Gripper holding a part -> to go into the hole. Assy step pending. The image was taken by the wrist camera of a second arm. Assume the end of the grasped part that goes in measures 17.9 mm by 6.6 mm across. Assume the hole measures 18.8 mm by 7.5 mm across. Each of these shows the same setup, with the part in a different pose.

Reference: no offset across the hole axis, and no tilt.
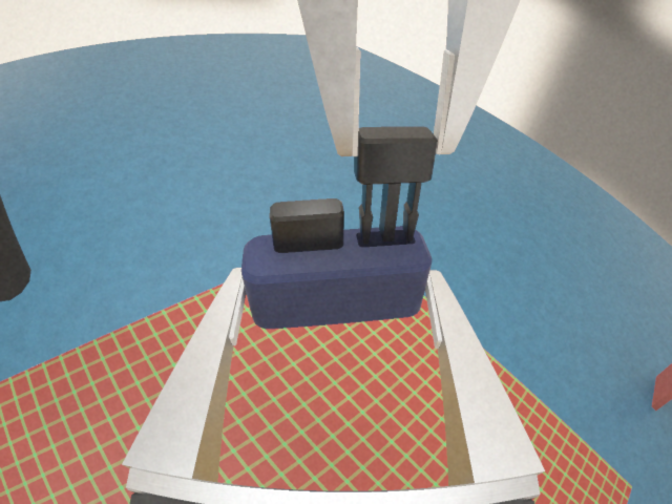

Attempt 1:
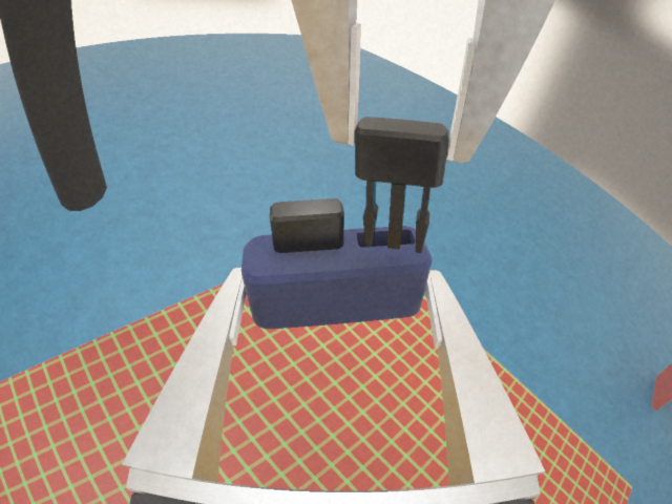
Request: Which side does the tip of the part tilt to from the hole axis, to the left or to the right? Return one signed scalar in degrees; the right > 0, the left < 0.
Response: 2
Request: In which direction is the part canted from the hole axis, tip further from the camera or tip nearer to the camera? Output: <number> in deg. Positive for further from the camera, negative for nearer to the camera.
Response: 1
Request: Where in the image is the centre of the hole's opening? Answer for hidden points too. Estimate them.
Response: (385, 238)

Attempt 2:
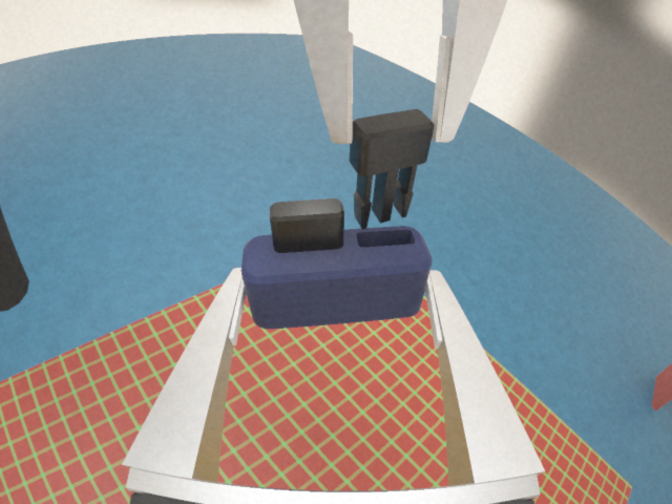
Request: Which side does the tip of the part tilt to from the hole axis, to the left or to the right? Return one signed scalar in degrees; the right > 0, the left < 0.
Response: -2
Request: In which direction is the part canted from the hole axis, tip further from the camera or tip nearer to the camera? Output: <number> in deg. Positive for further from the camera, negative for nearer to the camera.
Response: 9
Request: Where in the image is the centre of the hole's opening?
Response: (385, 238)

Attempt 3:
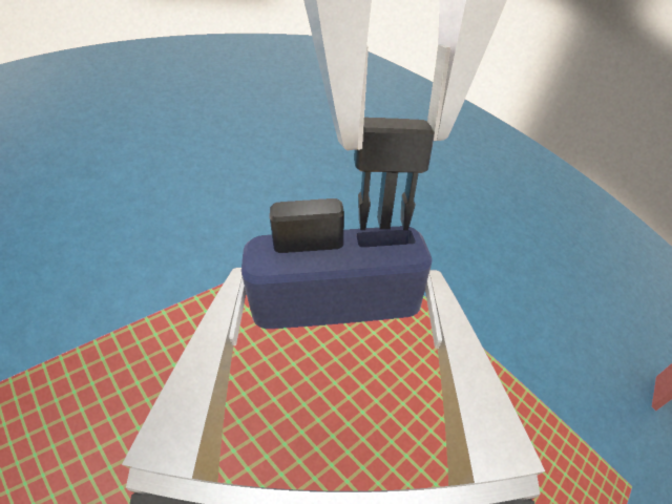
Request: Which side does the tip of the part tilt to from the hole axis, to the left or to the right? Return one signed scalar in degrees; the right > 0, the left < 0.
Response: -1
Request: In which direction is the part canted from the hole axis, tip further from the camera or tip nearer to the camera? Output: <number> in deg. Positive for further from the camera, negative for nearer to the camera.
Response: 0
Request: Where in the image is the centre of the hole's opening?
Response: (385, 238)

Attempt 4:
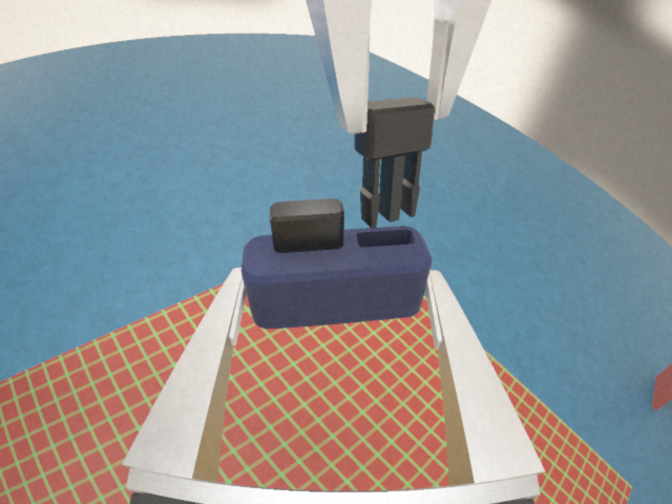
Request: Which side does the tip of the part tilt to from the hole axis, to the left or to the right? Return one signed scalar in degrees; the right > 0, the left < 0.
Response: 1
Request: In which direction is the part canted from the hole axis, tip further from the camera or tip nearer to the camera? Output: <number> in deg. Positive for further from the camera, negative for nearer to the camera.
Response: -5
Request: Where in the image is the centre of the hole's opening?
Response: (385, 238)

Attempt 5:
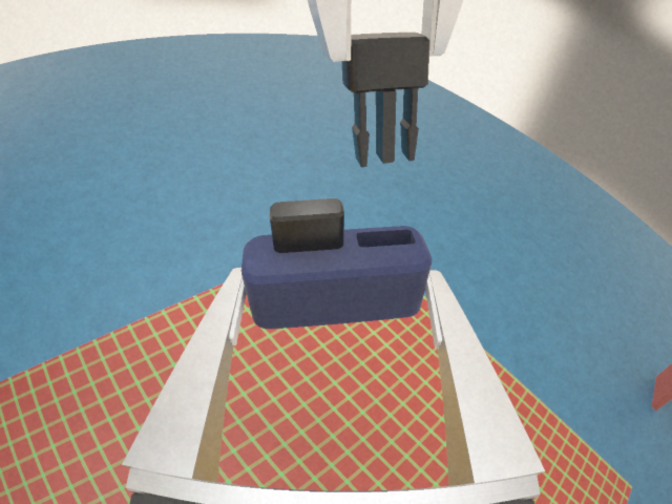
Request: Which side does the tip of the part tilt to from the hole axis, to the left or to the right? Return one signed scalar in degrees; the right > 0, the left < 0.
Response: 3
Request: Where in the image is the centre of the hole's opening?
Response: (385, 238)

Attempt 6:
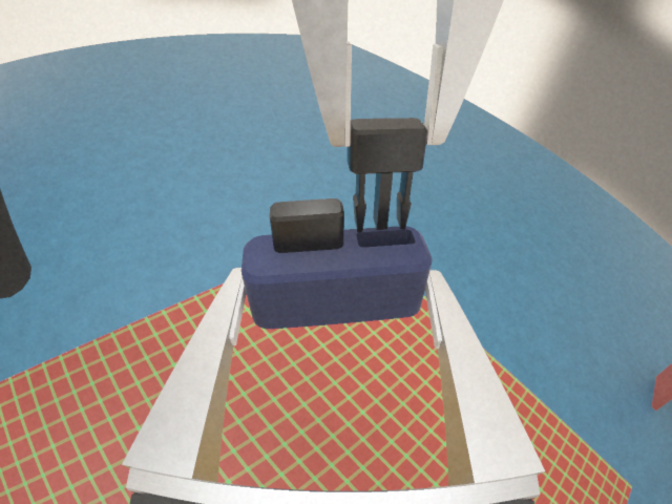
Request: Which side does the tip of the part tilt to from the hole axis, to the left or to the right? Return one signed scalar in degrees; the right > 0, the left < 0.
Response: 0
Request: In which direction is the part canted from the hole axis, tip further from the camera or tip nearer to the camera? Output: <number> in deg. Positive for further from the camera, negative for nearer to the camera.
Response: 1
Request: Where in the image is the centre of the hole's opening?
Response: (385, 238)

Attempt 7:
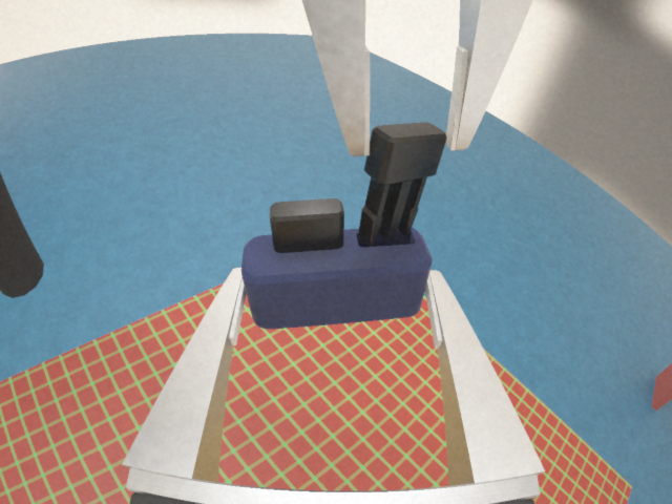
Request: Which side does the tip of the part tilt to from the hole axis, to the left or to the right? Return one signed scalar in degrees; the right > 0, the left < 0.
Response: -8
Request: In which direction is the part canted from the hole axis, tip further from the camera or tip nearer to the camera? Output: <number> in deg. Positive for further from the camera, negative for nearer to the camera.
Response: -2
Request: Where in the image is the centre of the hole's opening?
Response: (385, 238)
